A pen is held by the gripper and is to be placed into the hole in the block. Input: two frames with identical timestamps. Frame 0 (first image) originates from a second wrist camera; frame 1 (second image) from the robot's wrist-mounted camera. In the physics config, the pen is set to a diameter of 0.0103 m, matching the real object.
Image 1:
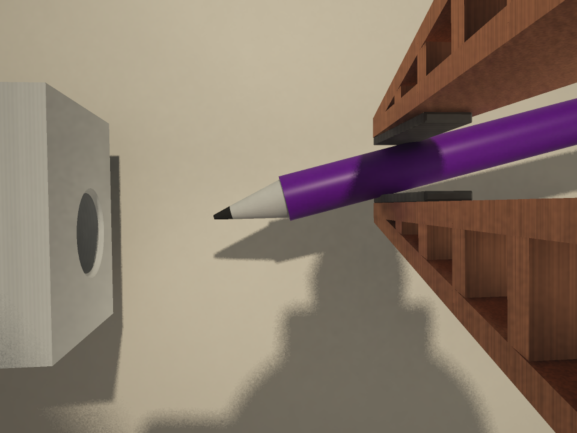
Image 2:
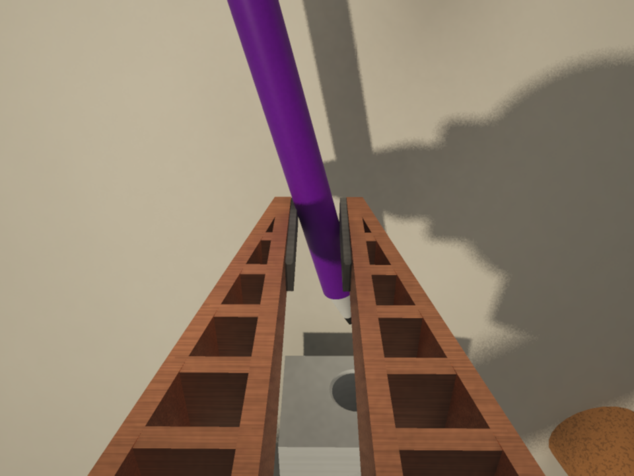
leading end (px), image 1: [213, 217]
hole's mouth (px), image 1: [91, 233]
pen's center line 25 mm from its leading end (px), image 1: [322, 188]
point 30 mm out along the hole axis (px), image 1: [238, 230]
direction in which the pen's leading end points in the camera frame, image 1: [-0.97, 0.26, -0.03]
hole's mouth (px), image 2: [356, 389]
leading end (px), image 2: [350, 323]
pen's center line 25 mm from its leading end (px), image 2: [332, 266]
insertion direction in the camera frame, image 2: [0.00, 0.84, 0.55]
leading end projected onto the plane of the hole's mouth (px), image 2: [347, 376]
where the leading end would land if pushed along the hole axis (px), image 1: [99, 218]

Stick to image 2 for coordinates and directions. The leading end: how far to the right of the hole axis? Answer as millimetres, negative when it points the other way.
-3.3

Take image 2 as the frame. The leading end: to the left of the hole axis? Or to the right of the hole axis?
left

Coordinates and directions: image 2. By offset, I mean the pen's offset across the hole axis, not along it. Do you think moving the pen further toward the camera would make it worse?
No

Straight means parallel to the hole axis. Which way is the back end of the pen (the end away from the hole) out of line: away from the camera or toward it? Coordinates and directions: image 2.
Toward it

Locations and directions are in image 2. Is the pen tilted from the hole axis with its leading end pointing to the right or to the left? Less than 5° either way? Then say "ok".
right

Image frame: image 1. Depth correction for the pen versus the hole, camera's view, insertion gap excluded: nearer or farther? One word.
nearer

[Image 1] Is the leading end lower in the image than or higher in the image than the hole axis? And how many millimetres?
2.9 mm higher
